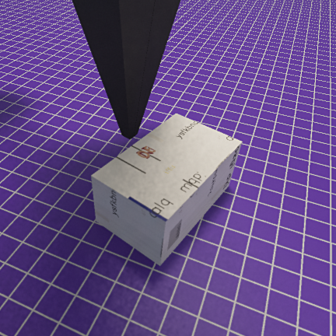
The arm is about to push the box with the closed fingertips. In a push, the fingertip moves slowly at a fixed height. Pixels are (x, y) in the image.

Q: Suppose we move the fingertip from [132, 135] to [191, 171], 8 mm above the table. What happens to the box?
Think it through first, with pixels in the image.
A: In the image, it goes mostly right.
The center of mass is at [168, 181]. Projected to the push's height, it's at [167, 192].
The push's line passes above the center of mass.
Pushing right, above the center of mass, turns it clockwise.
Answer: It slides, and turns clockwise by about 30° (seen from above).
